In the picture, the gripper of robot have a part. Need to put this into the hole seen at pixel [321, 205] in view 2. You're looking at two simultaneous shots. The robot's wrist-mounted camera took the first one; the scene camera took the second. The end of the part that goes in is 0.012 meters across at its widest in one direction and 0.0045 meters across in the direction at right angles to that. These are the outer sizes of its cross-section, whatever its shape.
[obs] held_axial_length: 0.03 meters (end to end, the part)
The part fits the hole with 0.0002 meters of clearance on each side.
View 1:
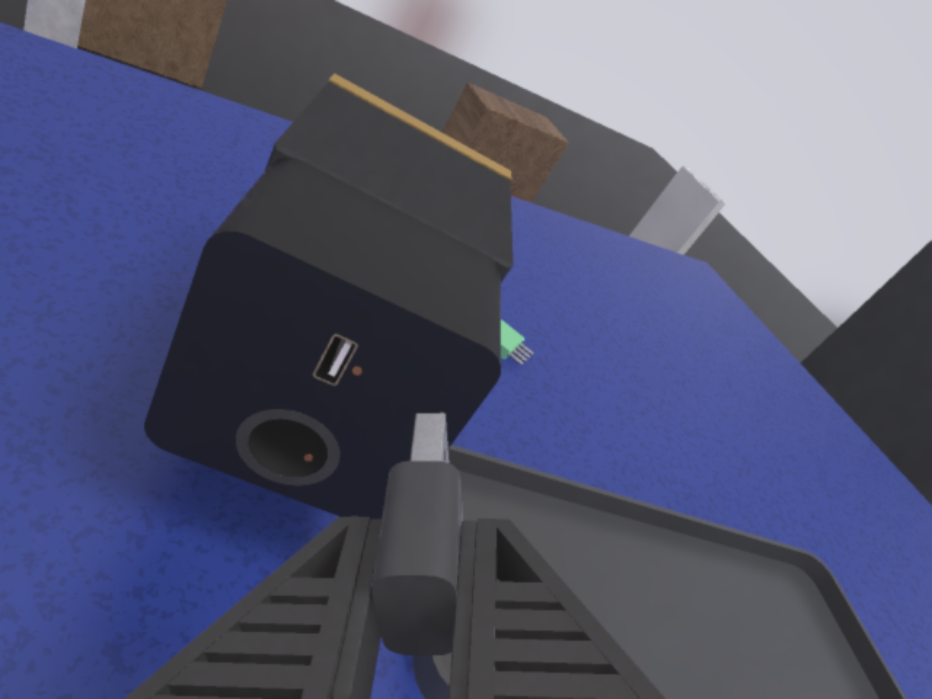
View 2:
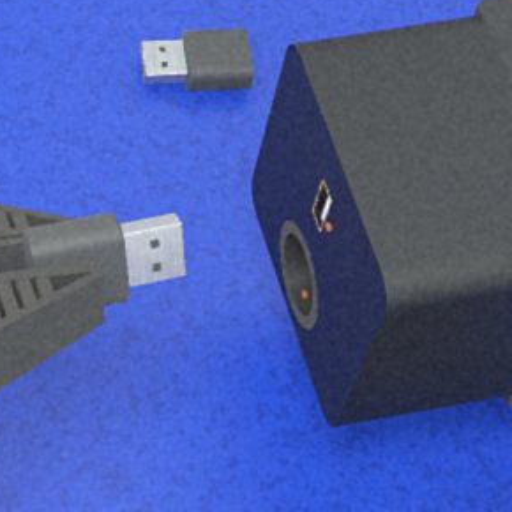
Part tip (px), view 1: [433, 440]
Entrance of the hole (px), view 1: [335, 360]
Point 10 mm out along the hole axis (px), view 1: [324, 389]
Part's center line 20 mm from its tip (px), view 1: [423, 547]
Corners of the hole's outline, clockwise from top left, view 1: [335, 335], [356, 344], [334, 384], [314, 375]
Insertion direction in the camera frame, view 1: [0.04, -0.58, 0.82]
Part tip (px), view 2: [181, 244]
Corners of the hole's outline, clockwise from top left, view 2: [323, 180], [330, 200], [320, 230], [313, 210]
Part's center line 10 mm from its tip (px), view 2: [131, 254]
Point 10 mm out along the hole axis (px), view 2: [276, 213]
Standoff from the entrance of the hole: 37.8 mm
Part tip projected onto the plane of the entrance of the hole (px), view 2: [366, 213]
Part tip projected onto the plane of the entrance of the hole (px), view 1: [448, 313]
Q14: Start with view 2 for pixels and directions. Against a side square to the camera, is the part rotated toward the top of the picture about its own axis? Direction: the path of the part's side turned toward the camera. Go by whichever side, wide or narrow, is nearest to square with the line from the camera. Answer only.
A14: No
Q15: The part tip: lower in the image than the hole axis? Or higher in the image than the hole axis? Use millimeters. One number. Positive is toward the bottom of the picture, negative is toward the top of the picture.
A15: 3.0
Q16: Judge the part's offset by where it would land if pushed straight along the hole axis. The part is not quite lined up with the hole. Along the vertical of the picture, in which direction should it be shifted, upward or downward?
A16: Upward
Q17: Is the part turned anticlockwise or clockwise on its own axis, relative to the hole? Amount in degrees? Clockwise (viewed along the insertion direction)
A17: 30° anticlockwise
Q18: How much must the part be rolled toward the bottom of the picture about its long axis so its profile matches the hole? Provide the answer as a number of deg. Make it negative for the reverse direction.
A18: 30
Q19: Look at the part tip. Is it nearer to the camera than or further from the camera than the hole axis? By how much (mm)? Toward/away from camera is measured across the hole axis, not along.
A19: 27.7 mm nearer
